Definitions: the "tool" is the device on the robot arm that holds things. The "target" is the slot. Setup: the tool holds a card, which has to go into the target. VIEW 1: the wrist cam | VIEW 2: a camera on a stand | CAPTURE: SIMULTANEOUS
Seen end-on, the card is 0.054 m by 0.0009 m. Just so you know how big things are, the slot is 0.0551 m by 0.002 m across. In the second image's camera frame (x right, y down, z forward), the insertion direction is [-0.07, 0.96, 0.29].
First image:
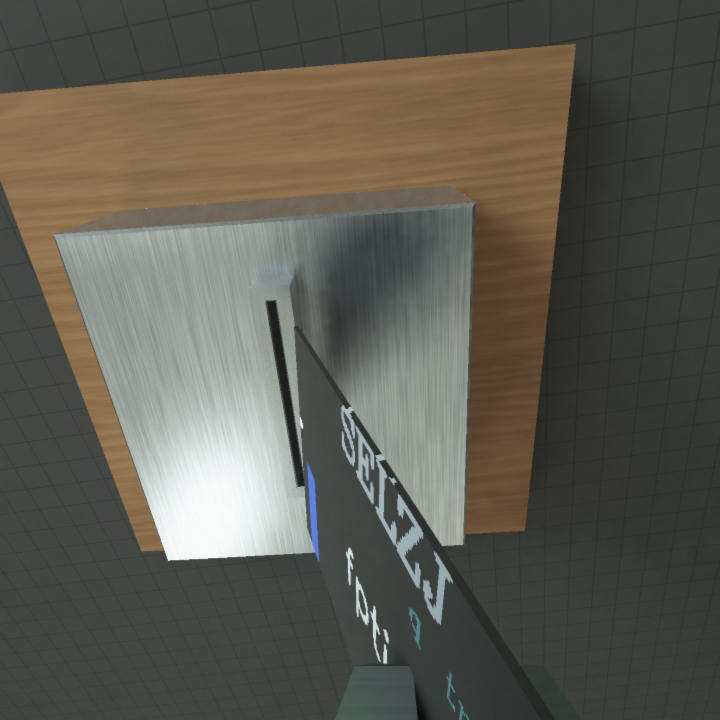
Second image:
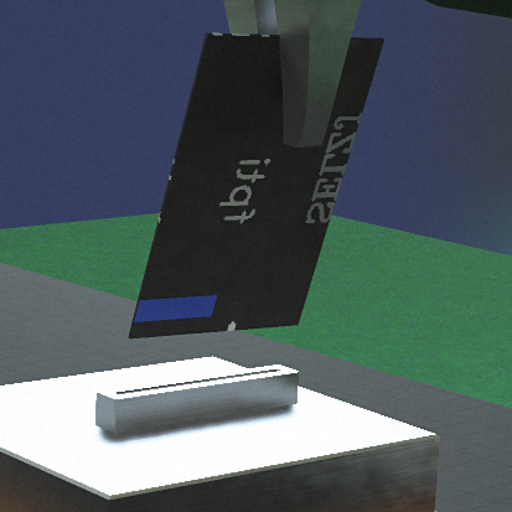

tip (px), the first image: (302, 436)
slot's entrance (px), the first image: (287, 403)
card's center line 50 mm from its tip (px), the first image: (385, 630)
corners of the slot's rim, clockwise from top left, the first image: (266, 303), (275, 303), (304, 486), (297, 486)
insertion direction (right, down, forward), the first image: [0.00, -0.44, 0.90]
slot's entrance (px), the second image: (200, 381)
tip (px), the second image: (215, 331)
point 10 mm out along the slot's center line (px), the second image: (202, 345)
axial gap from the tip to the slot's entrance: 15.0 mm
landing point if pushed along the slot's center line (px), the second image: (213, 385)
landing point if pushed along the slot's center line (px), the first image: (309, 402)
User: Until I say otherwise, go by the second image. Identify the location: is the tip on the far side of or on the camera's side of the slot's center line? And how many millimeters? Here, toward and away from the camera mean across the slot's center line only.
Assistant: camera's side, 4.4 mm
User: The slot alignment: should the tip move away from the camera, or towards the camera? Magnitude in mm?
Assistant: away, 4.4 mm
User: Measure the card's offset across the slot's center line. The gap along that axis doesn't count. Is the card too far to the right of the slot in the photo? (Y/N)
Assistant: Y
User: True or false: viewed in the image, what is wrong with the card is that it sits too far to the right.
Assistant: True
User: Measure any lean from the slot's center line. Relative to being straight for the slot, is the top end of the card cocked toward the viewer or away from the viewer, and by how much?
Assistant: Toward the viewer, 16°
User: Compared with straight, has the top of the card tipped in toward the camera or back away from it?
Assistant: It has tipped 16 degrees in toward the camera.
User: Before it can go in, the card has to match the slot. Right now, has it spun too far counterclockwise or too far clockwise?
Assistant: clockwise
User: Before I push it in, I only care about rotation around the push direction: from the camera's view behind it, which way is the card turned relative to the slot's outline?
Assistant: Clockwise
